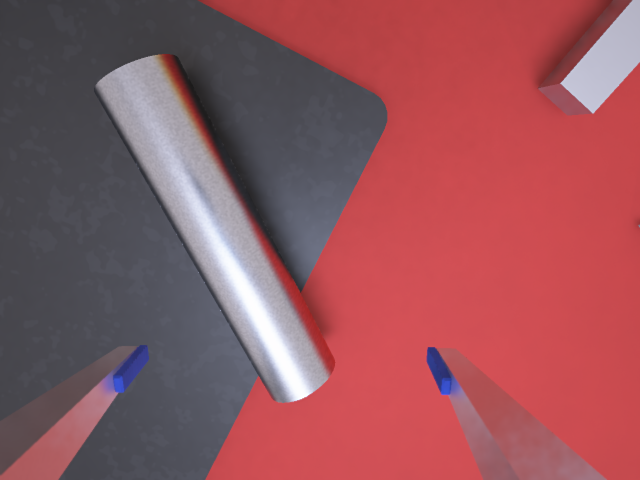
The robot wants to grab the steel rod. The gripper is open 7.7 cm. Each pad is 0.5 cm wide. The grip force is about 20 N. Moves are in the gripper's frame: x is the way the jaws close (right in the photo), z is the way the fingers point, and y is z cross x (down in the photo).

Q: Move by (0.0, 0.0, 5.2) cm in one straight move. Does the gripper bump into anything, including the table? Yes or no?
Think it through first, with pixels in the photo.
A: Path of the gripper's tip: (287, 352) to (298, 284)
Height above the table: 9.4 cm to 4.2 cm
Nothing is in the way.
Answer: No

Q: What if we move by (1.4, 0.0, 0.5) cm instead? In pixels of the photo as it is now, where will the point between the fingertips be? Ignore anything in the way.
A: (336, 344)

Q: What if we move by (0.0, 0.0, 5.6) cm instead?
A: (299, 281)
